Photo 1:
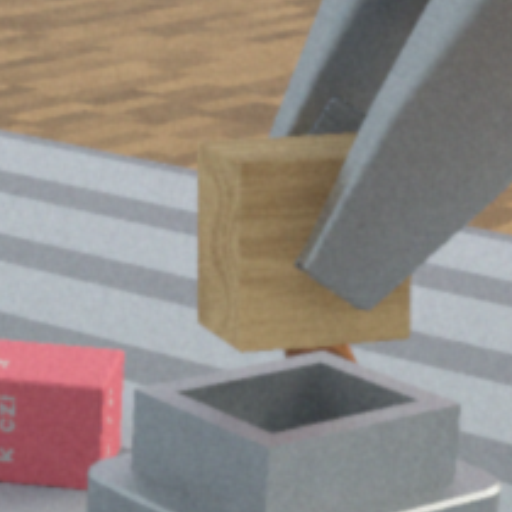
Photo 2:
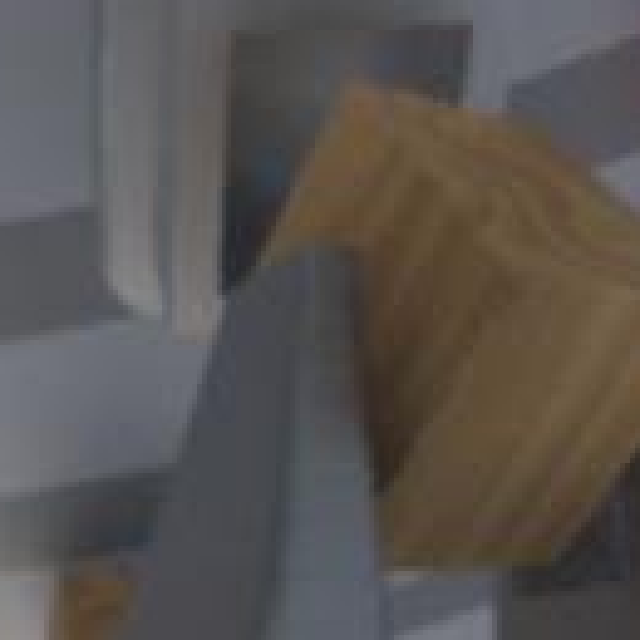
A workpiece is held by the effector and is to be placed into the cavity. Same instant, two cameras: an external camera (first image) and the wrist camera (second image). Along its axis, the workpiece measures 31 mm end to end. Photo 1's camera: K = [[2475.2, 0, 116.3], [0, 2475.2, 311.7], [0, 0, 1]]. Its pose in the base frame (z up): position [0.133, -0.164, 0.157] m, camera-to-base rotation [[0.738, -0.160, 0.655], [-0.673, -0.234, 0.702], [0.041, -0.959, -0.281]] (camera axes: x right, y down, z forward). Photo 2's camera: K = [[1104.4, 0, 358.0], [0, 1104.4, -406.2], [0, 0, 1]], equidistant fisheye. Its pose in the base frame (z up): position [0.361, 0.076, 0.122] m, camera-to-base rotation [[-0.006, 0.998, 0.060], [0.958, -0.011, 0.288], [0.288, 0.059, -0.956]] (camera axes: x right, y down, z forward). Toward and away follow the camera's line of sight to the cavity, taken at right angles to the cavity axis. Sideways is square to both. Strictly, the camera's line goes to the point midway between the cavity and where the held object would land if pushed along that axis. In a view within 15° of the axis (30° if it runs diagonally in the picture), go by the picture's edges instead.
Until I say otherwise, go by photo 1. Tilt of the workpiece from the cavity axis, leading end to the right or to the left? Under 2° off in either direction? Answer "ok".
Right
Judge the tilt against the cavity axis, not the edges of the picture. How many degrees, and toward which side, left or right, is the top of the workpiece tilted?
3 degrees, left
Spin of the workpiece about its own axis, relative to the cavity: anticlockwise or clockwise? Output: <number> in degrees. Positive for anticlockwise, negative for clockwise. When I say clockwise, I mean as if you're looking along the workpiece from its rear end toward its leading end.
-21
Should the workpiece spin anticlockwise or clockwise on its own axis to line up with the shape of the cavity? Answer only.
Anticlockwise
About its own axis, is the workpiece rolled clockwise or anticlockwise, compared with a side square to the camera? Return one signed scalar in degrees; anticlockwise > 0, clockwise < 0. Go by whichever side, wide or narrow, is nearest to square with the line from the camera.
21
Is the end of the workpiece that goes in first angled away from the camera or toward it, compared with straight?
toward
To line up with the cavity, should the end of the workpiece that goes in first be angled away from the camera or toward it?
away
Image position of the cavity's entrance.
x=297, y=396
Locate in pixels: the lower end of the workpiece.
x=302, y=331
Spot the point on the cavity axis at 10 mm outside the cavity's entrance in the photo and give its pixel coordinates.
x=301, y=339
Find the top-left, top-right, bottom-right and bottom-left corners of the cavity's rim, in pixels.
x=175, y=392, x=320, y=362, x=419, y=400, x=272, y=433
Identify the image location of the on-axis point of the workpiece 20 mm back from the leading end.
x=303, y=213
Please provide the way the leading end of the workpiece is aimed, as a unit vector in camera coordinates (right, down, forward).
[0.01, 0.97, 0.23]
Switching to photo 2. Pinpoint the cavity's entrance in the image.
x=342, y=168
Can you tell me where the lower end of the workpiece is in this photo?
x=380, y=231
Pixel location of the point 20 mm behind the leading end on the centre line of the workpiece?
x=473, y=359
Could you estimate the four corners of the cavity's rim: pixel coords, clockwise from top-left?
x=231, y=32, x=473, y=21, x=437, y=276, x=217, y=299
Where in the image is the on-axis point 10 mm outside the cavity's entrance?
x=372, y=221
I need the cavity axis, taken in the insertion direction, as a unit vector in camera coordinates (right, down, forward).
[-0.29, -0.06, 0.96]
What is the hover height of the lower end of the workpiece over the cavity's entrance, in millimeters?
11.2
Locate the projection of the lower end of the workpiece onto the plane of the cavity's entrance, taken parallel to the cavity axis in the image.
x=347, y=172
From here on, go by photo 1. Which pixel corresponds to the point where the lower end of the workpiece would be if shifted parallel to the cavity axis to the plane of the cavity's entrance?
x=297, y=395
